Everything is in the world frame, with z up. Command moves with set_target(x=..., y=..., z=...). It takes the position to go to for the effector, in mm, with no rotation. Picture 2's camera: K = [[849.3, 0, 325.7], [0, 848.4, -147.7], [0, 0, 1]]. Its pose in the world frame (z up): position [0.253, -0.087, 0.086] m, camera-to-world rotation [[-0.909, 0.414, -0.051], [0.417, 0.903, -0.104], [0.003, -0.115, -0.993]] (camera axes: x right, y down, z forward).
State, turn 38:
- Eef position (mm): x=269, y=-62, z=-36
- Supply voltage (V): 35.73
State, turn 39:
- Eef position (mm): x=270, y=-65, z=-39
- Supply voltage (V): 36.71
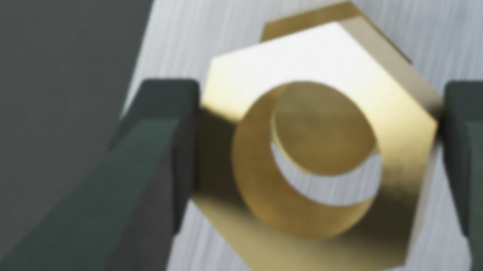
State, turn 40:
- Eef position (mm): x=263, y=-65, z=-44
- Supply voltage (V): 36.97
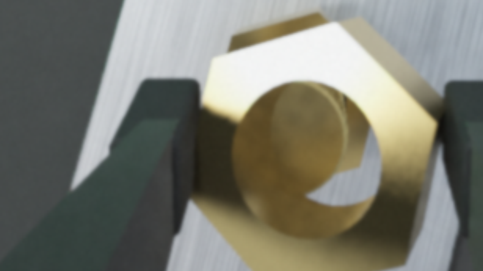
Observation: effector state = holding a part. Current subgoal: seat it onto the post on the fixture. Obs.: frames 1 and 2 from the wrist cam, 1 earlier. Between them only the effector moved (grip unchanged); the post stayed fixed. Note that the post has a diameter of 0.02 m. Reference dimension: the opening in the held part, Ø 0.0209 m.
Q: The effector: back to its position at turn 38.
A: set_target(x=269, y=-62, z=-36)
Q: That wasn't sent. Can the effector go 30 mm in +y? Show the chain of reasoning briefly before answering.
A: Now at x=263, y=-65, z=-44
Move by x=0, y=30, z=0
x: 263 + 0 = 263
y: -65 + 30 = -35
z: -44 + 0 = -44
Answer: set_target(x=263, y=-35, z=-44)
